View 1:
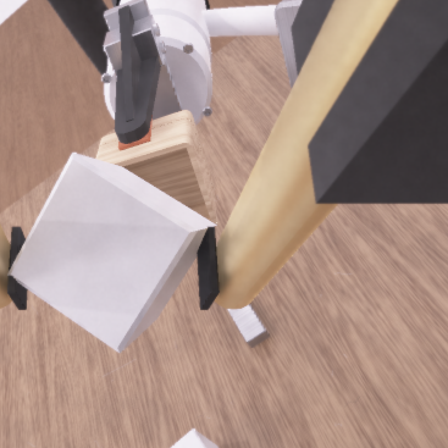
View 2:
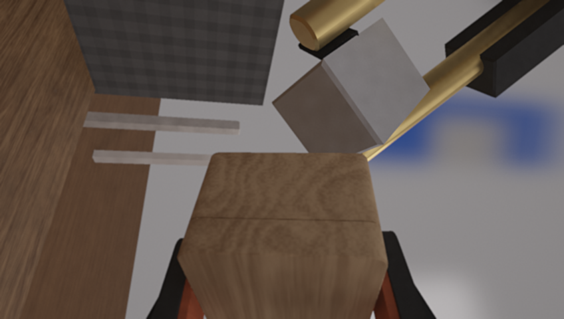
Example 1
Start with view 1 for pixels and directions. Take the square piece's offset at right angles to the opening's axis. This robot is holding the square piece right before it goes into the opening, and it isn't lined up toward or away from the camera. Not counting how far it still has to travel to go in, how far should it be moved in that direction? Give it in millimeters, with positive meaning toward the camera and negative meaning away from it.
-8.7 mm

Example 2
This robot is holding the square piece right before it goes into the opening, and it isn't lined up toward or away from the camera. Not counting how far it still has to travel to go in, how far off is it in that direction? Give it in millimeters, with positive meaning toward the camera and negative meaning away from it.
+8.7 mm

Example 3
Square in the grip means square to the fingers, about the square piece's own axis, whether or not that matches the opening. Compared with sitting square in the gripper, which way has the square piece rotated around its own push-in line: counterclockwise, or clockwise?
It has rotated clockwise, by 31 degrees.

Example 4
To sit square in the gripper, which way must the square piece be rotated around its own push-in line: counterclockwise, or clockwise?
It must be rotated counterclockwise, by 31 degrees.

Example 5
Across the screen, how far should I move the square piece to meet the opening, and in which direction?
3.5 mm to the right

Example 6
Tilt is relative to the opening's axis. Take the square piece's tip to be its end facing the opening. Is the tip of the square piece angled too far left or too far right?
Too far right

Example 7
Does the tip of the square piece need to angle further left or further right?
Further left

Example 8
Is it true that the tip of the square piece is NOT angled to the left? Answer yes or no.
yes

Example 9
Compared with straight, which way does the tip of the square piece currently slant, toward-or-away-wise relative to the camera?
Away from the camera
